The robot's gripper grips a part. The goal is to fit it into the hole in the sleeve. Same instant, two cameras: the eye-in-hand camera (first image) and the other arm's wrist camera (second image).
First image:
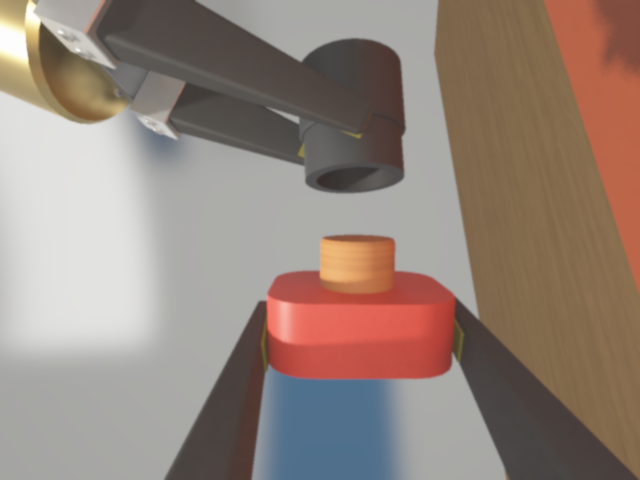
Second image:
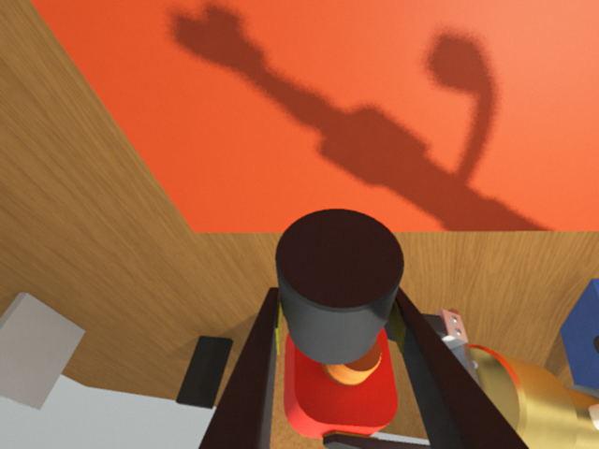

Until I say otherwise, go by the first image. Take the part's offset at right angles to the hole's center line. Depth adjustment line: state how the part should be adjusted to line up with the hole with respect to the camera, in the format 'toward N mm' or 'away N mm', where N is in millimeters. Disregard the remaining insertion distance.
away 10.9 mm
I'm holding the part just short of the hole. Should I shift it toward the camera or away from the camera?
I should shift it away from the camera.
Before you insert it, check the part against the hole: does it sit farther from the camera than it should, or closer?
Closer
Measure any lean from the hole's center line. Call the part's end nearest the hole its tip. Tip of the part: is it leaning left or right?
Right.
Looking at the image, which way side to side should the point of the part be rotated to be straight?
Left
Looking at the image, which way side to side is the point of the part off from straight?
Right
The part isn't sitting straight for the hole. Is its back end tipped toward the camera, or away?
Away
